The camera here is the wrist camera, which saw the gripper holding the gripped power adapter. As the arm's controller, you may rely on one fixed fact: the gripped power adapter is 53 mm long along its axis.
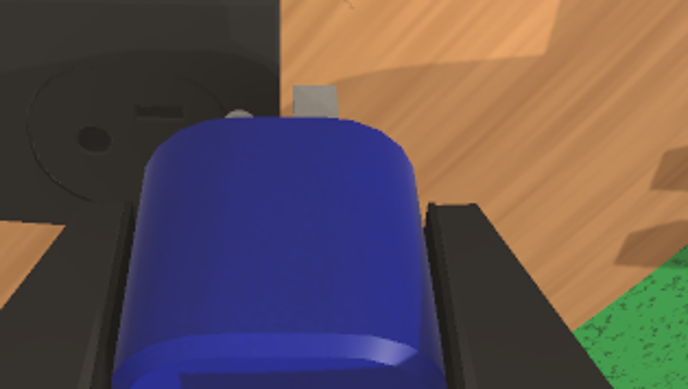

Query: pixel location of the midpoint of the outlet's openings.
[130, 142]

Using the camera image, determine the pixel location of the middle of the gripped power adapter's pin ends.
[279, 120]

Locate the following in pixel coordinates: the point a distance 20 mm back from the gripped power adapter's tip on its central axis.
[279, 217]

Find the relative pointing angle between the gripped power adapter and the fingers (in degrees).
0

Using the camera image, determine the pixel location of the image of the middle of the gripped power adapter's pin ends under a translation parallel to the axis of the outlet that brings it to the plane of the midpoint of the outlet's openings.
[279, 113]

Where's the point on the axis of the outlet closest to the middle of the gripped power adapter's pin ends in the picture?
[128, 149]

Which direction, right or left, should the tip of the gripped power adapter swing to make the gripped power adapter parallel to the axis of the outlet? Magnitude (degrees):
0°

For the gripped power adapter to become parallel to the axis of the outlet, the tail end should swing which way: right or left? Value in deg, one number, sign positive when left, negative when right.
0

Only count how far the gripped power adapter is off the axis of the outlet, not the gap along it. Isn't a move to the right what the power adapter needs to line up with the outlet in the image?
No

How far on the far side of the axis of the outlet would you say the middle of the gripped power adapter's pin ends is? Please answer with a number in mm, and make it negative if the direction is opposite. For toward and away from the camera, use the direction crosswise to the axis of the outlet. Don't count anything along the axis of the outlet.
-9.5

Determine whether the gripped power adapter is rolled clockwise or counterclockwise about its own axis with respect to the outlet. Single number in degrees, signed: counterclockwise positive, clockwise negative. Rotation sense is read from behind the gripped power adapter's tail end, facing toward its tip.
0

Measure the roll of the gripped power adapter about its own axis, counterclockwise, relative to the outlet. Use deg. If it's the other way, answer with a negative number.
0

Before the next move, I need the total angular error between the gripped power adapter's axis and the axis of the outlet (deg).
0
